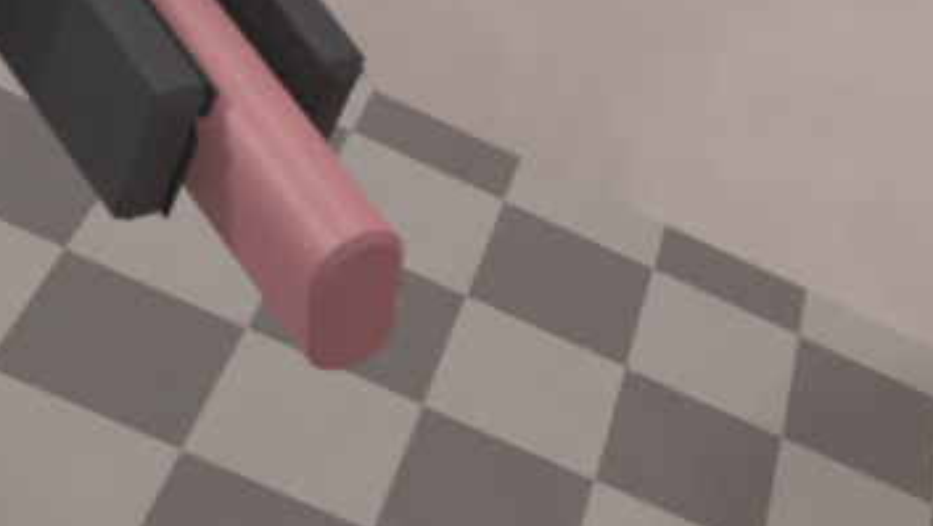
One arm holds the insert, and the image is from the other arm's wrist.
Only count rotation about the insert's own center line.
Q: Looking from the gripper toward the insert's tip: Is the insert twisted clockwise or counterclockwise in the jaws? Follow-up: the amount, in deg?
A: 14° clockwise
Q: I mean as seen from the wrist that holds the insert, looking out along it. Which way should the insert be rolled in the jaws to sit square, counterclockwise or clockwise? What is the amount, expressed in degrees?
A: 14° counterclockwise
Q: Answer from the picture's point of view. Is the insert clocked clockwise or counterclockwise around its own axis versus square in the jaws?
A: Counterclockwise
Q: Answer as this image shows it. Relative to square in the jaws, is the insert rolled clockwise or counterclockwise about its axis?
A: Counterclockwise
